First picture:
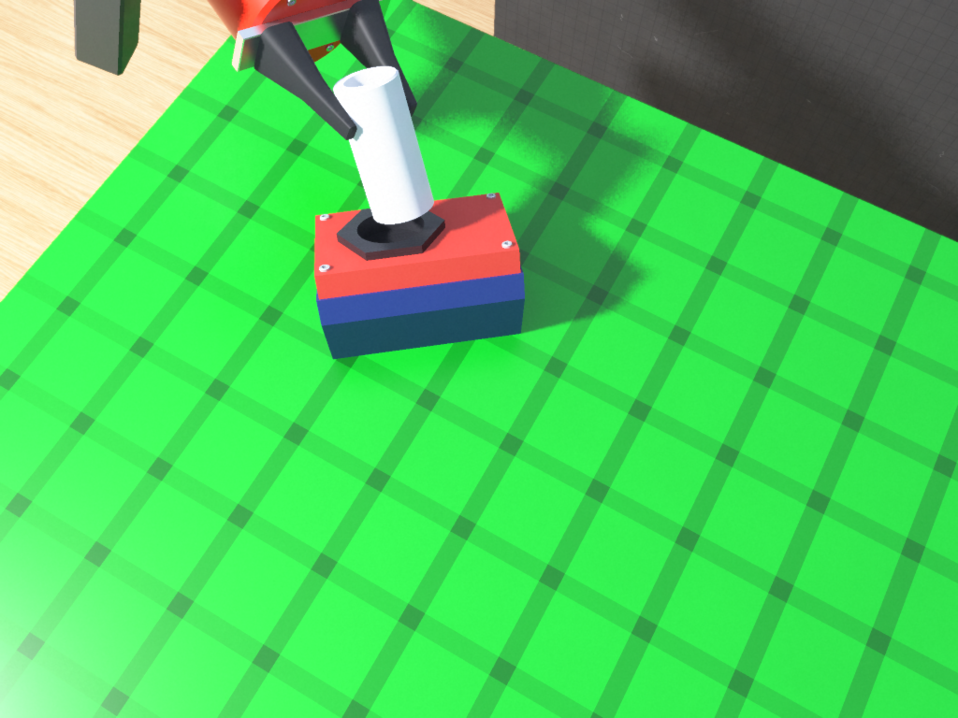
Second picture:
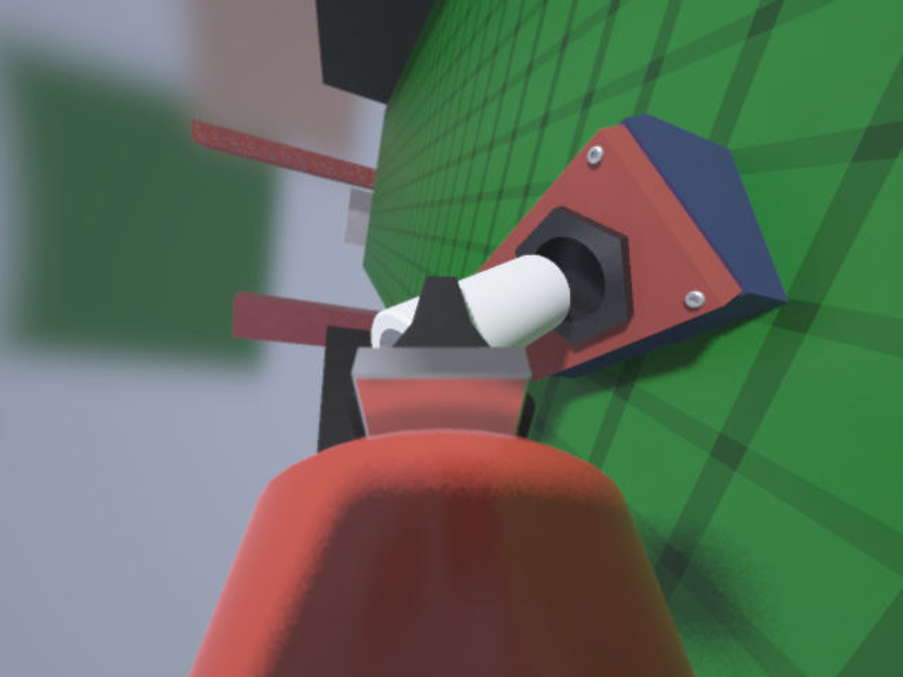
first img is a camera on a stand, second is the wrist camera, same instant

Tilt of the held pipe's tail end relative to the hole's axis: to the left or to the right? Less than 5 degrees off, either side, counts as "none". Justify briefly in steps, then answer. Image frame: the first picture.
Tip at (403, 208)
50 mm back along its center line: (377, 121)
If it were straight, that would be at (392, 119)
The difference has a component of 14.2 px to the left
At about 1.97 px/mm, that's 14.2 / 1.97 = 7.2 mm
Its tail end leans asin(7.2 / 50) = 8° that way, so its tip points to the right
Final answer: Left

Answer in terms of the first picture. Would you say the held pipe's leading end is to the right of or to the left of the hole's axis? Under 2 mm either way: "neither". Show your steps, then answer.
Tip at (403, 208), hole at (390, 226)
Gap along the axis ≈ 10.7 mm
Pushed straight in, it lands at (406, 226)
Its miss has a component of 15.3 px to the right
Scale that way ≈ 1.83 px/mm
Offset = 15.3 / 1.83 = 8.4 mm
Final answer: Right

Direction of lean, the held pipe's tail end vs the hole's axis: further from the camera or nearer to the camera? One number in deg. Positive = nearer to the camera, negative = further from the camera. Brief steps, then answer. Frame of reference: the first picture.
Tip at (403, 208)
50 mm back along its center line: (377, 121)
If it were straight, that would be at (392, 119)
The difference has a component of 1.4 px further from the camera
At about 0.72 px/mm, that's 1.4 / 0.72 = 1.9 mm
Its tail end leans asin(1.9 / 50) = 2° that way, so its tip points nearer to the camera
Final answer: -2

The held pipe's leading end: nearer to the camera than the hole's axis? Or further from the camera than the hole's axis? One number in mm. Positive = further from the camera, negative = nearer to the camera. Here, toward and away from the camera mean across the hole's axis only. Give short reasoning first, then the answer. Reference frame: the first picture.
The first picture: tip at (403, 208), hole at (390, 226)
The second picture: tip at (533, 294), hole at (564, 281)
Let g be the gap along the axis, d the offset away from the first picture's camera, and s the offset to the right in the first picture
s ≈ 8.3 mm
In the first picture it looks 8.6 mm out along the axis: 0.89 g + 0.45 d = 8.6
In the second picture it looks -0.7 mm across the axis (down is positive): 0.99 d + 0.15 s = -0.7
Solving: g = 10.7 mm, d = -2.0 mm
Final answer: -2.0

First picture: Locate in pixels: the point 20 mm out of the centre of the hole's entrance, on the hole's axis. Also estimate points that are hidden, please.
(385, 193)

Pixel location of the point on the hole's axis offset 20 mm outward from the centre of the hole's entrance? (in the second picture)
(532, 296)

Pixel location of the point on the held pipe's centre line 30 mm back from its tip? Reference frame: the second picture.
(489, 317)

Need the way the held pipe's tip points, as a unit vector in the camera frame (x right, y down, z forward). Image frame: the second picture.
[0.72, -0.37, 0.59]

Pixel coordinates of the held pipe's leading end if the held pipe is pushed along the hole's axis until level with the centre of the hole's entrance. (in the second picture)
(550, 286)

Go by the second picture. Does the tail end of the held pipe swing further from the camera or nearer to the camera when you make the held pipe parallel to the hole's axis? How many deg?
Further, 9 degrees

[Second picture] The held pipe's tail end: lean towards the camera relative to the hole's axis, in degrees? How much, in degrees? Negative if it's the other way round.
9
